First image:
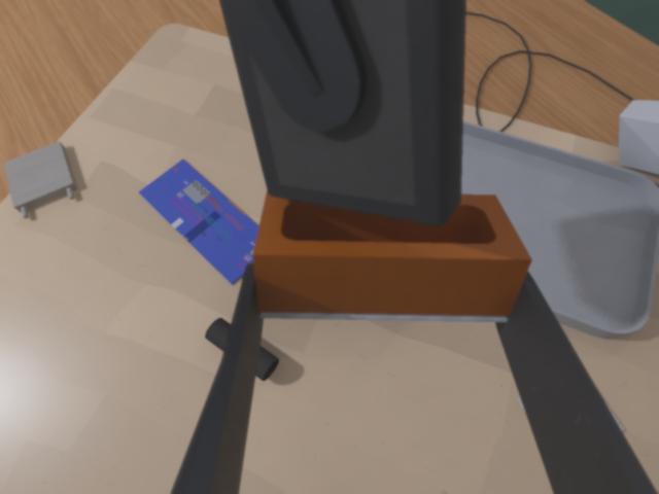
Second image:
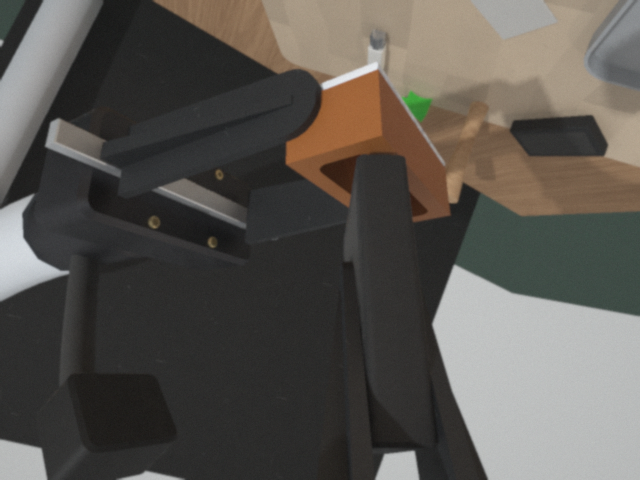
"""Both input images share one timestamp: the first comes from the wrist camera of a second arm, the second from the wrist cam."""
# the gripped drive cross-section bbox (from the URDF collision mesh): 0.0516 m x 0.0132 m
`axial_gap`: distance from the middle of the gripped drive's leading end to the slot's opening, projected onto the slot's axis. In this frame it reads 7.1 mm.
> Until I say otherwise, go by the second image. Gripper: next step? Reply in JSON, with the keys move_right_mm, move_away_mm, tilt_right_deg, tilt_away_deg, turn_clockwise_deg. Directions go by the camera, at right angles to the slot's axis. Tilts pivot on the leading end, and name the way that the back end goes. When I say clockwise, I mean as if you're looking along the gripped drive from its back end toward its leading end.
{"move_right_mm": 3.7, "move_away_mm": 7.8, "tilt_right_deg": -1, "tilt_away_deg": 11, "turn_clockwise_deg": -32}
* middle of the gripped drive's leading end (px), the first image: [356, 199]
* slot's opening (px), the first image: [386, 221]
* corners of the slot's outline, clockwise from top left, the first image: [285, 201], [481, 205], [501, 244], [279, 240]
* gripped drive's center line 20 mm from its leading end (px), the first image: [347, 124]
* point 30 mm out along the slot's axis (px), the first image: [400, 114]
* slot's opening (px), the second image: [380, 193]
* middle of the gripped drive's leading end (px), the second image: [369, 205]
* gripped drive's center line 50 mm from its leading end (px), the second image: [379, 364]
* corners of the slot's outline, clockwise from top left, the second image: [313, 167], [370, 151], [430, 213], [386, 222]
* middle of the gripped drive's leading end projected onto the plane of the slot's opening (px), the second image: [368, 184]
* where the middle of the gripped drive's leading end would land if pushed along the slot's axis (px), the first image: [355, 221]
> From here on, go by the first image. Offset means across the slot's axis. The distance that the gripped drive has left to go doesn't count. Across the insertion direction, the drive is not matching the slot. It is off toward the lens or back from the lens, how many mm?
Toward the lens, 1.5 mm.
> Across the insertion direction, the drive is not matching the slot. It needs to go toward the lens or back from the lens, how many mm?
Back from the lens, 1.5 mm.
